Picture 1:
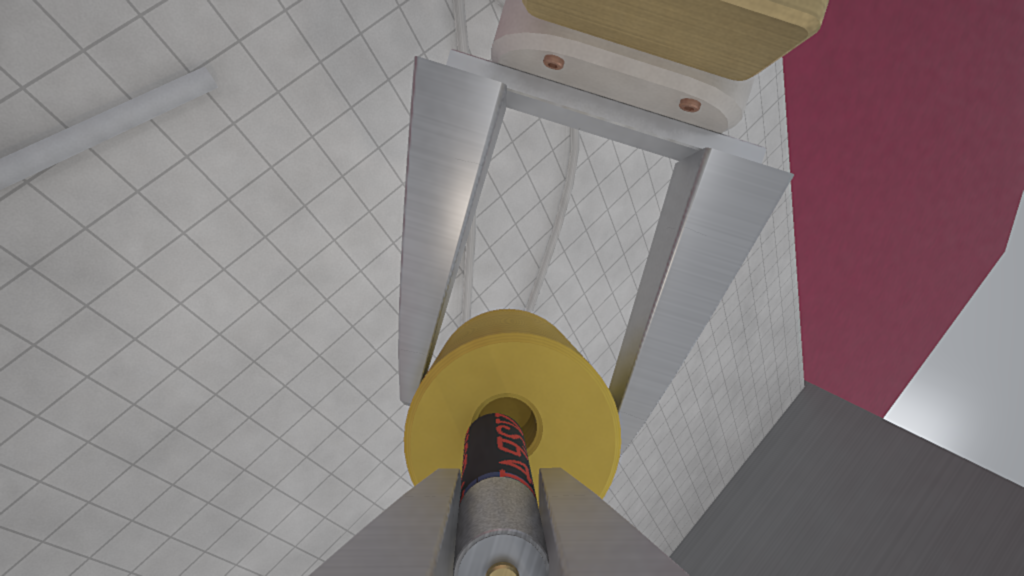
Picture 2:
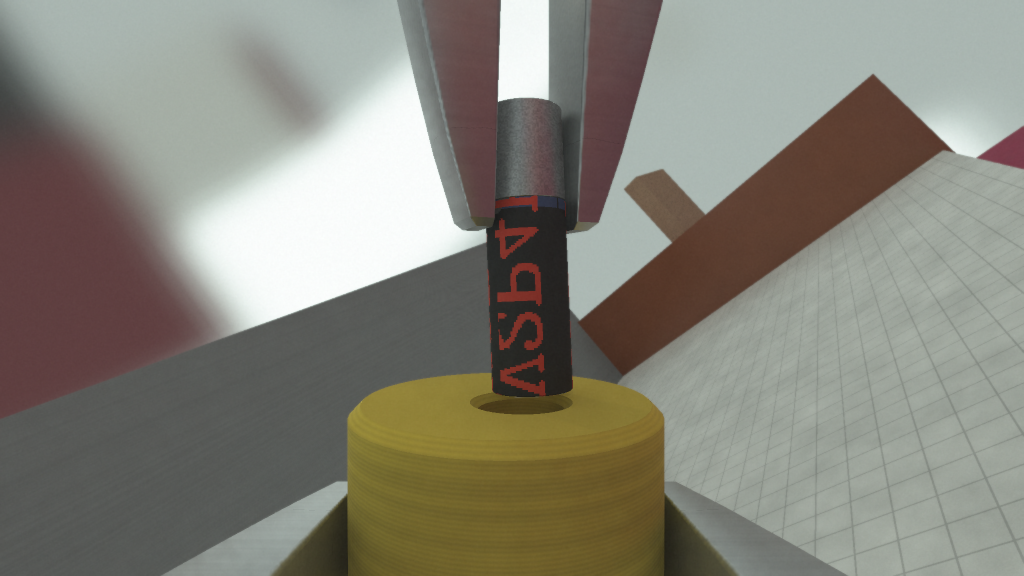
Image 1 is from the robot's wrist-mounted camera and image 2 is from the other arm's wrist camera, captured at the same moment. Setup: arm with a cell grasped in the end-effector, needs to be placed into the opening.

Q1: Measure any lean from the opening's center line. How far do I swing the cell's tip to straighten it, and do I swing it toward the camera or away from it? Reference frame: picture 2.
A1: 2°, away from the camera

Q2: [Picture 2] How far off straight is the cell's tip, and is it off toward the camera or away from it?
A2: 2°, toward the camera

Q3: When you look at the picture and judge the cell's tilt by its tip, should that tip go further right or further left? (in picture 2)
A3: The tip should go further left.

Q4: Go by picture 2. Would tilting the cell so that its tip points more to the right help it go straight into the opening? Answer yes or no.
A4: no

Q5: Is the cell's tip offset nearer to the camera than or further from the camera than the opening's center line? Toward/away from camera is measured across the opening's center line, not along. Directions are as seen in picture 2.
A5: further

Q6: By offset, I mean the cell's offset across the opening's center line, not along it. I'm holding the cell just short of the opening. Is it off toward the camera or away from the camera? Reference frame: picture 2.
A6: It's off away from the camera.

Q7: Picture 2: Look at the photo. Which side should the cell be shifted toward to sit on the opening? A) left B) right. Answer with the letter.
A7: A
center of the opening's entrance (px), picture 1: [506, 428]
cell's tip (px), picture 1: [494, 441]
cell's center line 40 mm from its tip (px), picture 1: [500, 537]
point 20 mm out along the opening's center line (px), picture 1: [508, 460]
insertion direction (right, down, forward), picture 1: [-0.03, -0.04, 1.00]
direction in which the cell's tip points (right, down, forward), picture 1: [-0.05, -0.09, 0.99]
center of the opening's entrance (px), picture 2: [521, 401]
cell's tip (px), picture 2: [532, 390]
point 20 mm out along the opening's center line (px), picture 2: [521, 284]
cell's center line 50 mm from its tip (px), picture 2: [521, 111]
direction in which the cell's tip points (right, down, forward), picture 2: [0.04, 1.00, -0.03]
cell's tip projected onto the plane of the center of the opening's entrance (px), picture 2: [532, 396]
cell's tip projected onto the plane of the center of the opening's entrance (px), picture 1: [494, 439]
